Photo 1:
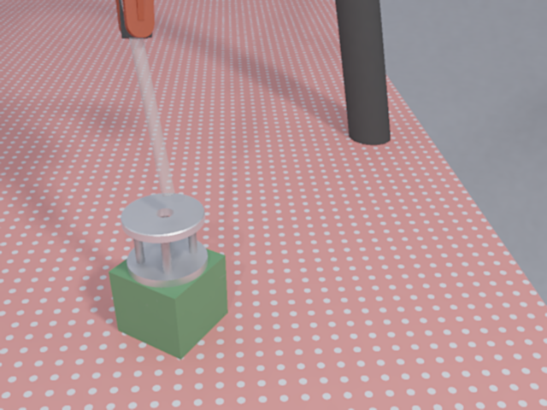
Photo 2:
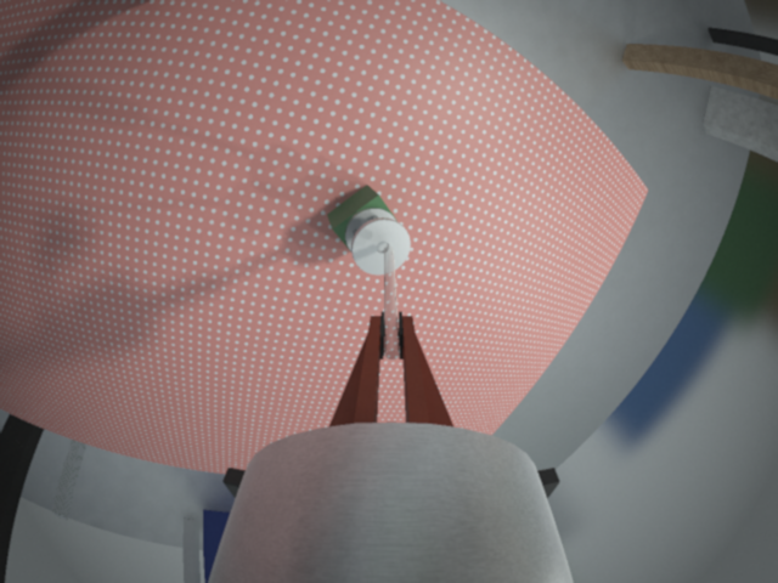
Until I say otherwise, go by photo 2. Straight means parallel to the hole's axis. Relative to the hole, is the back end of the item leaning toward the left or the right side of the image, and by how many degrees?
Toward the left side, 16 degrees
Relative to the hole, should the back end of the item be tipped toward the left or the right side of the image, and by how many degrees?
Toward the right side, 16 degrees
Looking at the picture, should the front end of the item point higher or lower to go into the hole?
lower
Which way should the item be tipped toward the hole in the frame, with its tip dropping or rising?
dropping
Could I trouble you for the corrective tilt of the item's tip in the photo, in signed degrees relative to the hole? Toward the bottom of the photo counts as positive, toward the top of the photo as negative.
+2°
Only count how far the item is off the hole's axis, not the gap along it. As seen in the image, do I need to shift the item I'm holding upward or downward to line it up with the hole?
downward
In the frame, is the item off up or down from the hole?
up
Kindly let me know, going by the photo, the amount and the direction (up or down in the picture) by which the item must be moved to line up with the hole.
Down, 2.8 mm
